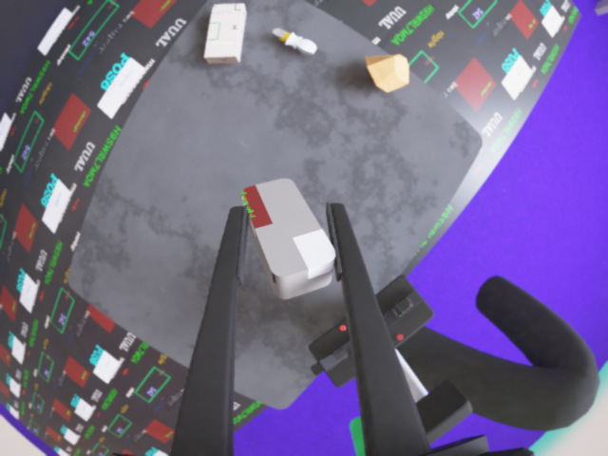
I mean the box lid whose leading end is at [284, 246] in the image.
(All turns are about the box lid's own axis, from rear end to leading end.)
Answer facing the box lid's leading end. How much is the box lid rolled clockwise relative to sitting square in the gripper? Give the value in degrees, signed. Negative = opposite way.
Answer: 19
